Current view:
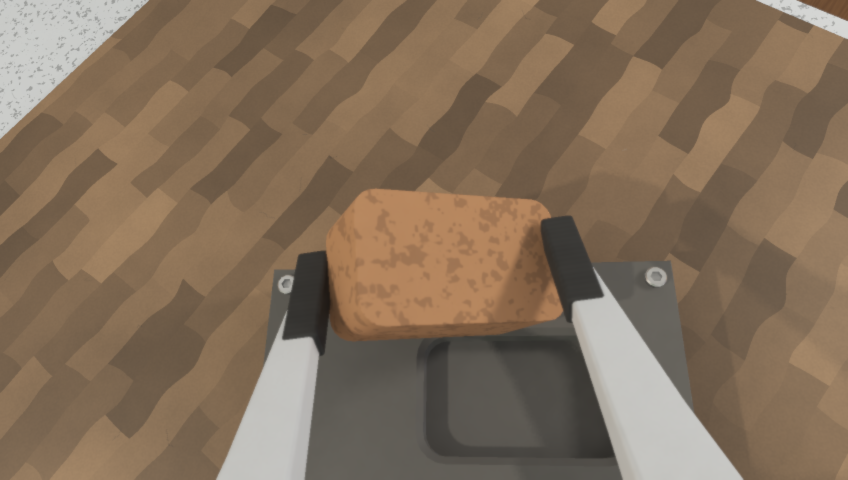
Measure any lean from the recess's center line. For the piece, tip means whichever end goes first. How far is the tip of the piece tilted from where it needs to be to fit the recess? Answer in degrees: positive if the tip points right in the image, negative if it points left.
-30°

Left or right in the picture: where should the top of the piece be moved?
Left

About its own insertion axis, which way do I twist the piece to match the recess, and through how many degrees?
Clockwise, through 7 degrees.

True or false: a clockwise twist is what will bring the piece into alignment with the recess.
True

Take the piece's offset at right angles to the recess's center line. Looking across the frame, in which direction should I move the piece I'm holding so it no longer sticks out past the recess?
To the right.

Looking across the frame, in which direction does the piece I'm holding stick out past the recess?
To the left.

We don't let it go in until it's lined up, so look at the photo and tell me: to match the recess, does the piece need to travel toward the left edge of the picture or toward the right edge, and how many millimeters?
Toward the right edge, 26 mm

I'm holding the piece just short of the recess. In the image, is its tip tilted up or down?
Up

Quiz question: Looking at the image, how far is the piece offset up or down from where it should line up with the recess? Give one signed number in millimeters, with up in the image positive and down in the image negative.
+30 mm
